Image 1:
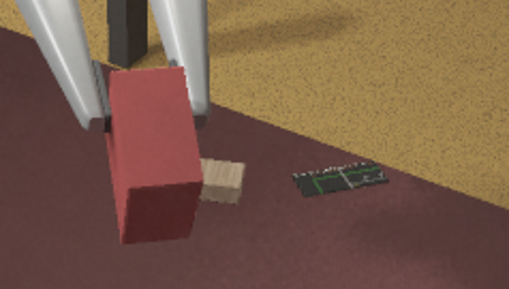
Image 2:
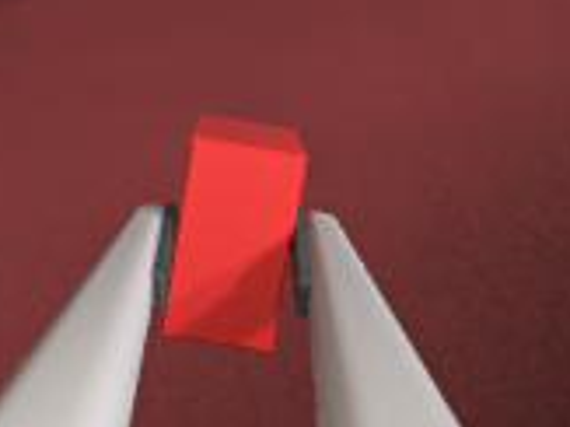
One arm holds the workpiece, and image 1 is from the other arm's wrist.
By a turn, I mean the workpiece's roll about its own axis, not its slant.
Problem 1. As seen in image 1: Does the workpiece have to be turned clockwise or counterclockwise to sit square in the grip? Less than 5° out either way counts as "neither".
Clockwise
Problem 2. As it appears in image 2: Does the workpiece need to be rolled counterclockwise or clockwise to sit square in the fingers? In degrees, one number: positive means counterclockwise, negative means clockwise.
+7
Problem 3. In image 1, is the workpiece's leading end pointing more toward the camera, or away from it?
Toward
